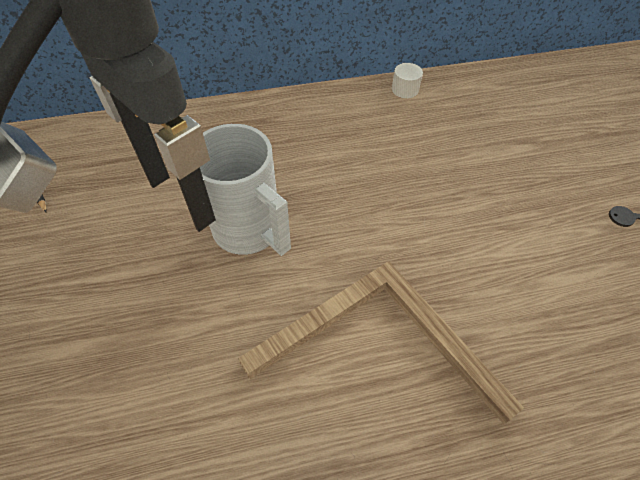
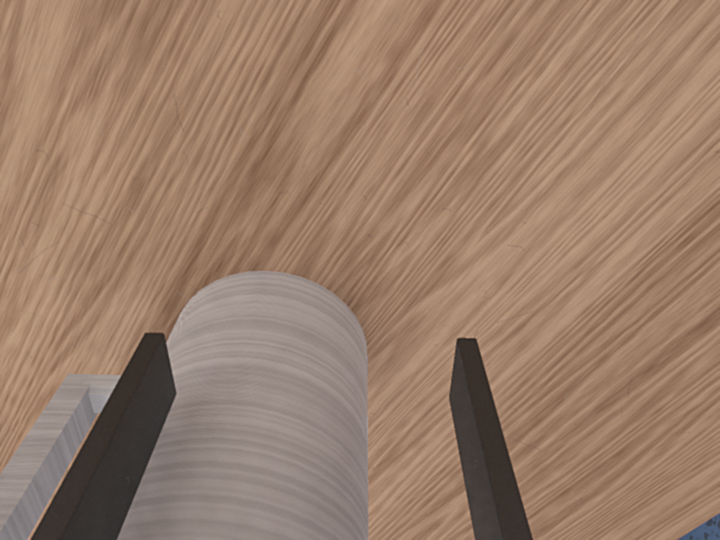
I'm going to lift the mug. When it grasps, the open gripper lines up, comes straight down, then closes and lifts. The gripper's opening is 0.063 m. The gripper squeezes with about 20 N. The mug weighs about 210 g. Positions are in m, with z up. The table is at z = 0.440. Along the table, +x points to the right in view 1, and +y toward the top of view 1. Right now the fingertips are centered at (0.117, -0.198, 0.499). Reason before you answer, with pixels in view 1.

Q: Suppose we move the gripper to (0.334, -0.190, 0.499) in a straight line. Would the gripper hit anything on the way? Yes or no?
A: Path of the gripper's tip: (182, 203) to (427, 197)
Height above the table: 0.059 m to 0.059 m
After 0.012 m, a finger hits the mug at (227, 217).
Answer: Yes
